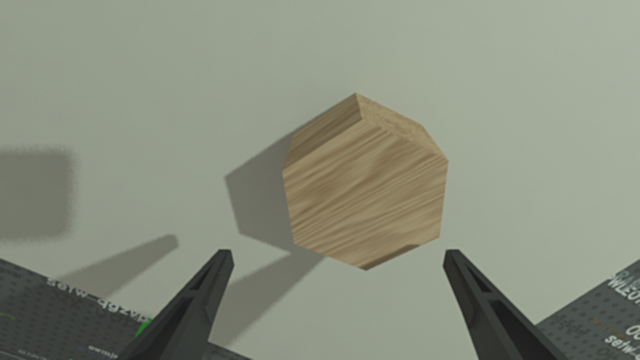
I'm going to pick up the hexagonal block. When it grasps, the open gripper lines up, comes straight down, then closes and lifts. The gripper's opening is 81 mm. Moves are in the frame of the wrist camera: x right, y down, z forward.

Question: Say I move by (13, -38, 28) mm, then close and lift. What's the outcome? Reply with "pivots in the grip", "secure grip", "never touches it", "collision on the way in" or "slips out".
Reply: secure grip

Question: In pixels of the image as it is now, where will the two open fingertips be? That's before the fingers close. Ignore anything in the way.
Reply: (275, 164) and (447, 162)

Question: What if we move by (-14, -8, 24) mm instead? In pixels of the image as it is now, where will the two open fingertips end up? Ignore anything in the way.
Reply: (216, 227) and (391, 226)

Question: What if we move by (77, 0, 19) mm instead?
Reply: (415, 247) and (603, 247)

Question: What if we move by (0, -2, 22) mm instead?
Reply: (246, 241) and (424, 241)

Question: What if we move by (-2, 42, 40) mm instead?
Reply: (251, 319) and (409, 321)

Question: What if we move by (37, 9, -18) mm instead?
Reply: (328, 295) and (579, 297)

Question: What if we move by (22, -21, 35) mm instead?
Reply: (296, 198) and (460, 197)

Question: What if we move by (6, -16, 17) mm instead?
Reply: (256, 211) and (441, 209)

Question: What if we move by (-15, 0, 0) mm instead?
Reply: (194, 257) and (403, 257)
